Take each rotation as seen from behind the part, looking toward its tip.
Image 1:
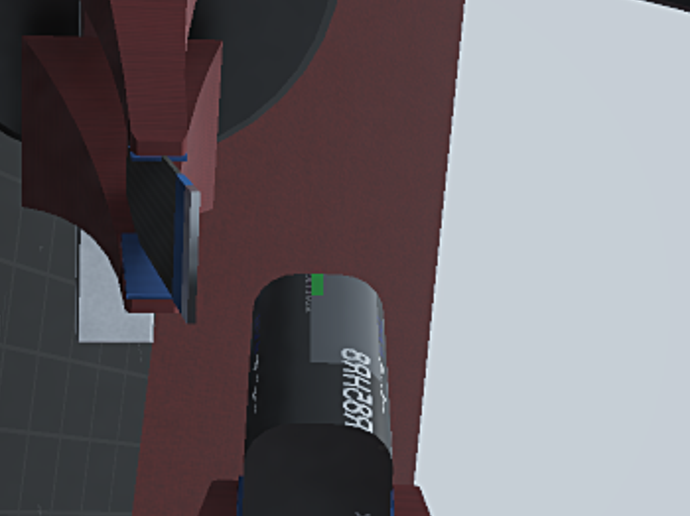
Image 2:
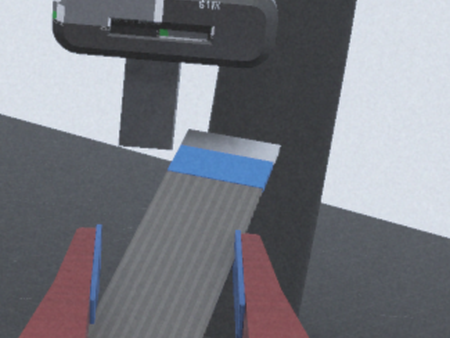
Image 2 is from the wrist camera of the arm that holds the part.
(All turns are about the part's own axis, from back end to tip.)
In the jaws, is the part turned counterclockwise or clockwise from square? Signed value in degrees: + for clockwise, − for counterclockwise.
-2
